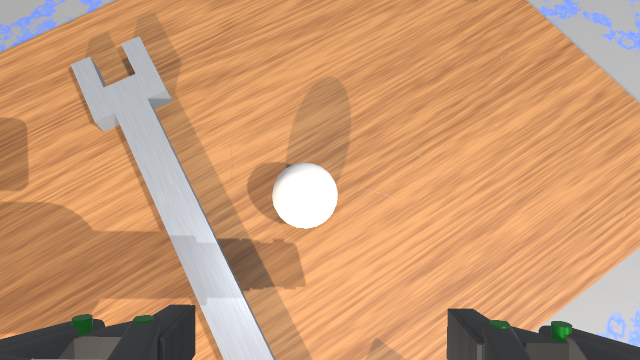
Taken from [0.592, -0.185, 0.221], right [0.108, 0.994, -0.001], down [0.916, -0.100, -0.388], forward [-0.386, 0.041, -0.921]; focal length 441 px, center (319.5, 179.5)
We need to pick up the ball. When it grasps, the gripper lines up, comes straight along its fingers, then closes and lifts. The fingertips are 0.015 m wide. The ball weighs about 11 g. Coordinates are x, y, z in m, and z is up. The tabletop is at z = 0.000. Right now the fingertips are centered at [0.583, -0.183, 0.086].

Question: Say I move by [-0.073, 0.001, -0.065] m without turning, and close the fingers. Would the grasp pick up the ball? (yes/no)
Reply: yes
